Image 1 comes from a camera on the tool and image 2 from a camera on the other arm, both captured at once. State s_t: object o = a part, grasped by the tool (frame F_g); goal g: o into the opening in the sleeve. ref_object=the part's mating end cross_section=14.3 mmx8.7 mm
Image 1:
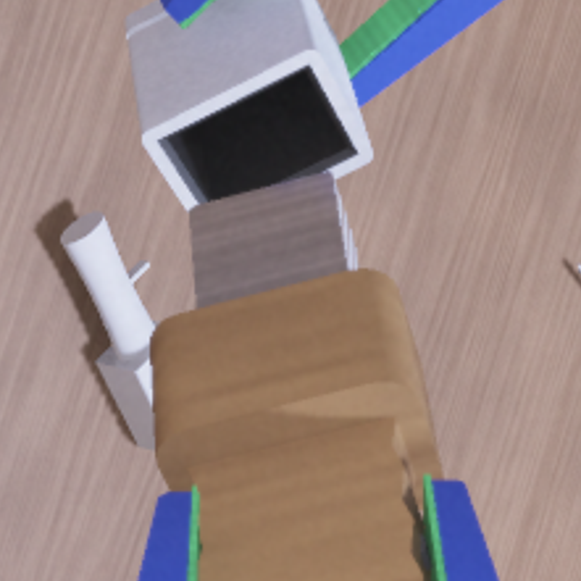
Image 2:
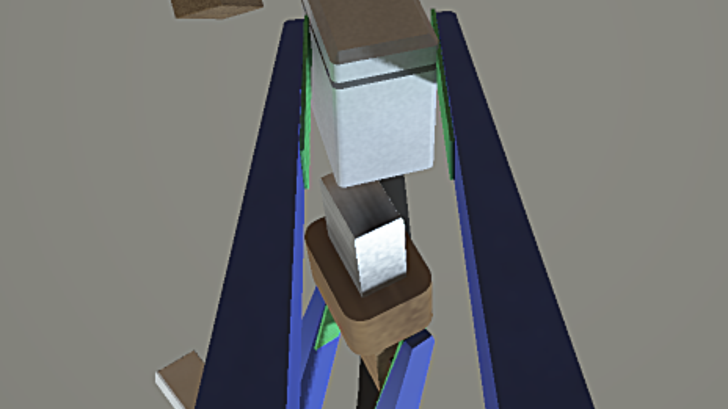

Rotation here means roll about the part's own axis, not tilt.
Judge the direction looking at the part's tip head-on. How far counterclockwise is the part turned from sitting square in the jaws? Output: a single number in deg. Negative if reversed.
-13
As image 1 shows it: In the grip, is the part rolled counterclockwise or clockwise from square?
counterclockwise
